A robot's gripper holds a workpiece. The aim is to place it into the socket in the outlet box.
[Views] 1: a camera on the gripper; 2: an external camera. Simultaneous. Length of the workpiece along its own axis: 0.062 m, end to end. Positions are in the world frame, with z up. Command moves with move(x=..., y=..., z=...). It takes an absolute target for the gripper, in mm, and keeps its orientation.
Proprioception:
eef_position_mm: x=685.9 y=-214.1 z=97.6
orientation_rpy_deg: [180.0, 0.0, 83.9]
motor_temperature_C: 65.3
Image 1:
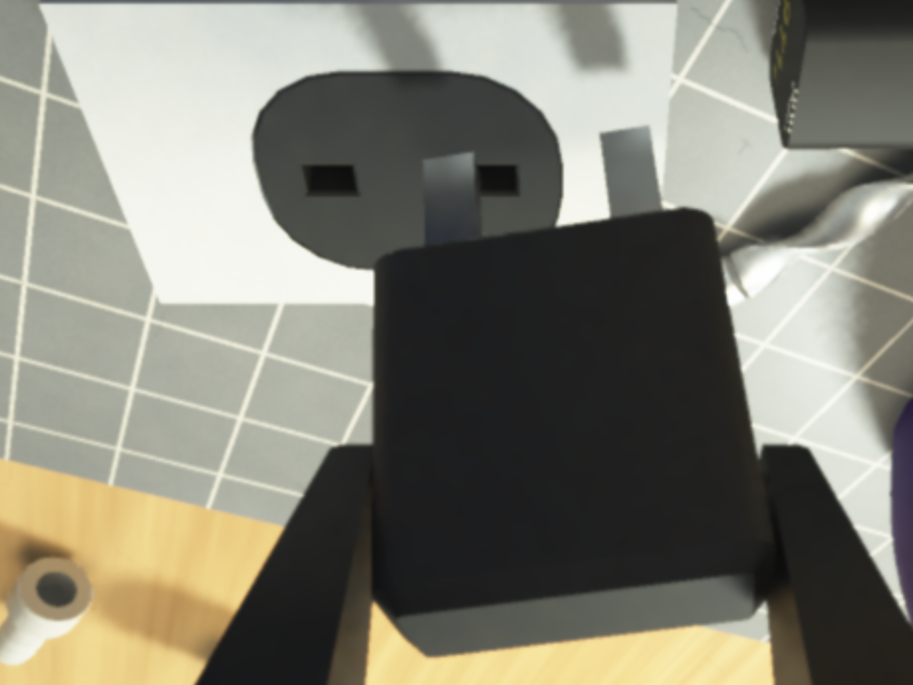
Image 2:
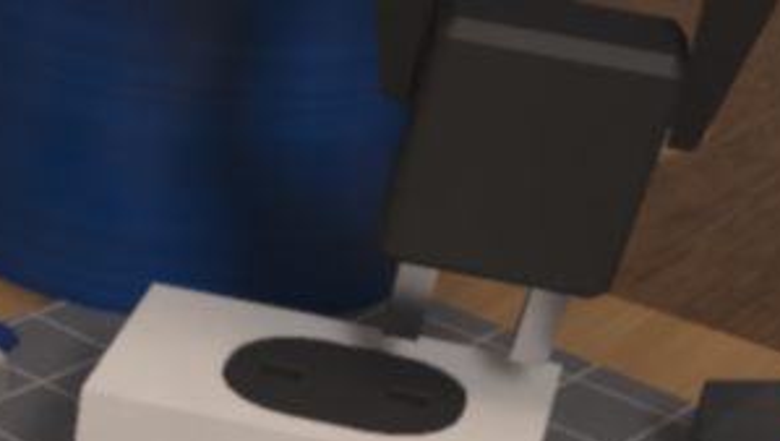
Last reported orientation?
[180.0, 0.0, 83.9]
